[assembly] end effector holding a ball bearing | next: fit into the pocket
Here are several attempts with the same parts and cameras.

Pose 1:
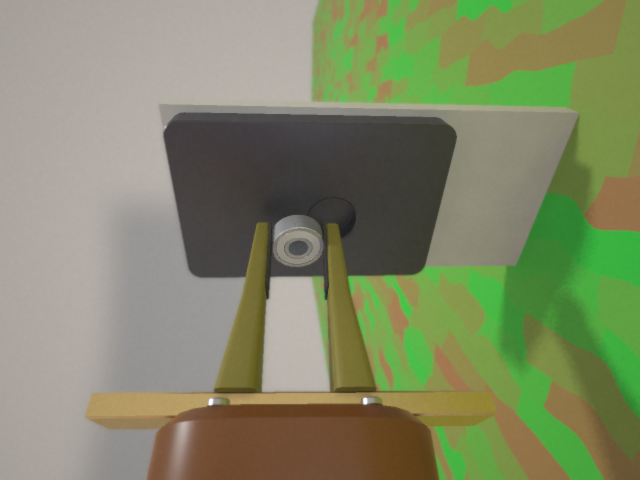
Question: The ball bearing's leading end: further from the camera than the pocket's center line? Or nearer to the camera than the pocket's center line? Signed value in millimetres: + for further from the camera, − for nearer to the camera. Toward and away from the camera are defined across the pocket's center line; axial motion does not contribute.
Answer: -1.8
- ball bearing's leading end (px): (296, 235)
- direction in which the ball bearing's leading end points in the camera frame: [-0.11, -0.65, 0.75]
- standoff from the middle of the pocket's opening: 9.7 mm

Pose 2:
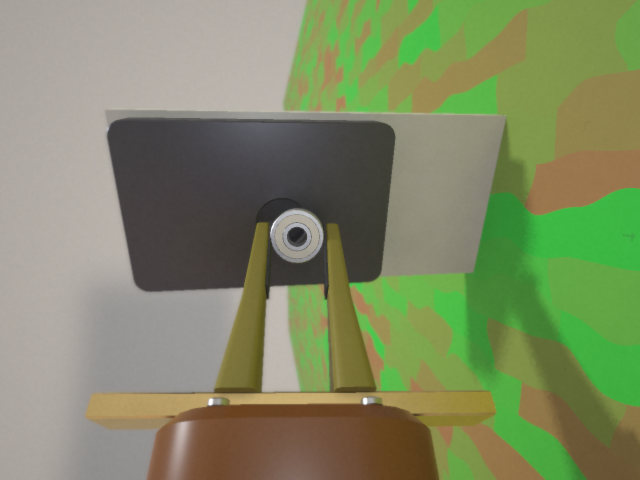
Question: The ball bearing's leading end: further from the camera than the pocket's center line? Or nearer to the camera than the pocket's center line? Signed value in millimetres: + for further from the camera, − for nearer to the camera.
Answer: 1.1
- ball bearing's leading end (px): (298, 233)
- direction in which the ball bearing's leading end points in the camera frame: [0.00, -0.19, 0.98]
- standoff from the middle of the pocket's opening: 10.7 mm

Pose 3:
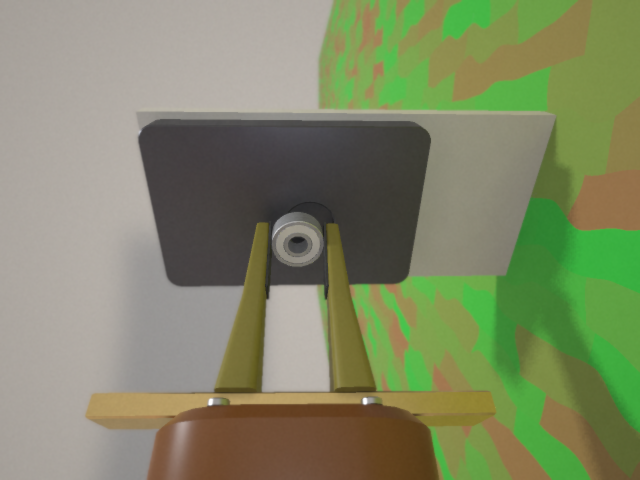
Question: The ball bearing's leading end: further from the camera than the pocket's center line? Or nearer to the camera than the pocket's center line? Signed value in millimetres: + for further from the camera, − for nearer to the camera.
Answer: -1.0
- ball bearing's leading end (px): (297, 235)
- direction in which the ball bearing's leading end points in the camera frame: [-0.07, -0.51, 0.85]
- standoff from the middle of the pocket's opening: 8.2 mm

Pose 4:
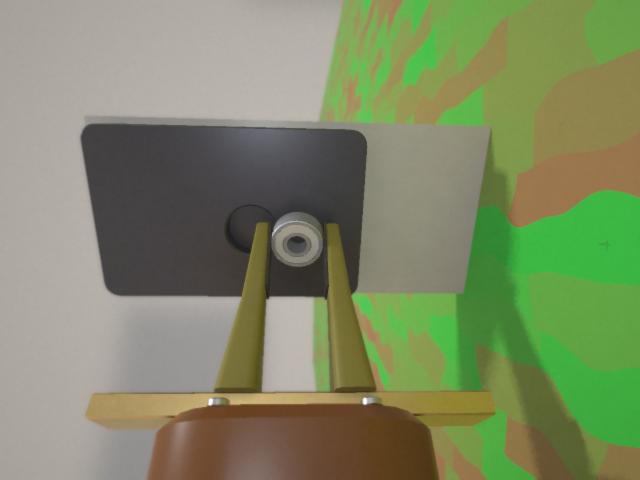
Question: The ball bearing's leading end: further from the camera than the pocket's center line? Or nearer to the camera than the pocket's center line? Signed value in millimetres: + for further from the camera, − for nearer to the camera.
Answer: -4.4
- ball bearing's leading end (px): (298, 235)
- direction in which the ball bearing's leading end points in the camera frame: [0.02, -0.51, 0.86]
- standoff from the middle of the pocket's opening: 6.6 mm

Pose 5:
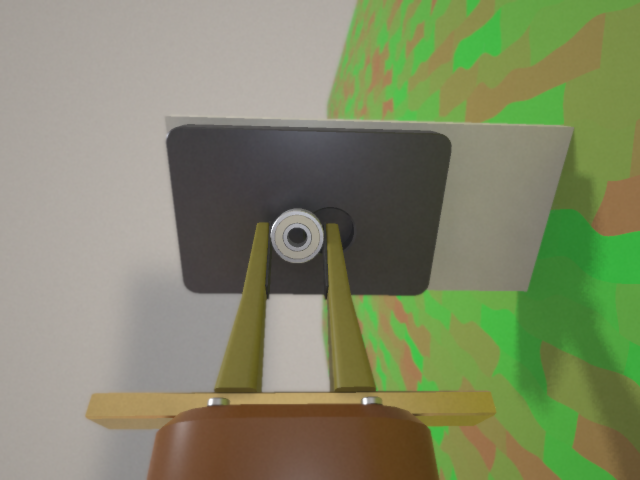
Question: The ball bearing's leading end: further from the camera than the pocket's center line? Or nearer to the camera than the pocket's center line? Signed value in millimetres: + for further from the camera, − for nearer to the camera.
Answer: -3.3
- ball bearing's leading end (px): (297, 233)
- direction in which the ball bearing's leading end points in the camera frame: [-0.01, -0.21, 0.98]
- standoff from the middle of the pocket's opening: 7.2 mm
